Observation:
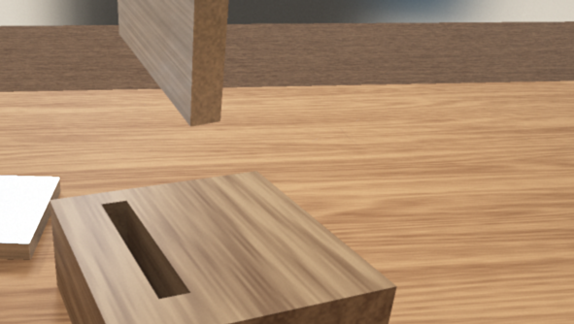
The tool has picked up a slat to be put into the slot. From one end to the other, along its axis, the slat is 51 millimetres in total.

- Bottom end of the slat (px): [163, 73]
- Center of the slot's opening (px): [140, 243]
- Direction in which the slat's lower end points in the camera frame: [-0.01, 0.77, 0.64]
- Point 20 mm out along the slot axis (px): [139, 168]
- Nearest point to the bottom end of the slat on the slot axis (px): [138, 75]
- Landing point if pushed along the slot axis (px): [162, 238]
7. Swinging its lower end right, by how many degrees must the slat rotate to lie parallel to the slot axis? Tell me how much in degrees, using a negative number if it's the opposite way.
-1
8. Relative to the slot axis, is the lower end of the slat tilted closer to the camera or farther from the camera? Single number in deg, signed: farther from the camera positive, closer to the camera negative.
11
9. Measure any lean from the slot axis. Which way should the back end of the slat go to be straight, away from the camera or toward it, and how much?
Away from the camera, 11 degrees.
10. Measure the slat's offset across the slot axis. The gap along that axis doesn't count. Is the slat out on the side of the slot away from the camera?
Yes
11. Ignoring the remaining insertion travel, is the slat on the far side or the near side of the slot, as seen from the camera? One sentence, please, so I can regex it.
It is on the far side.
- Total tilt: 11°
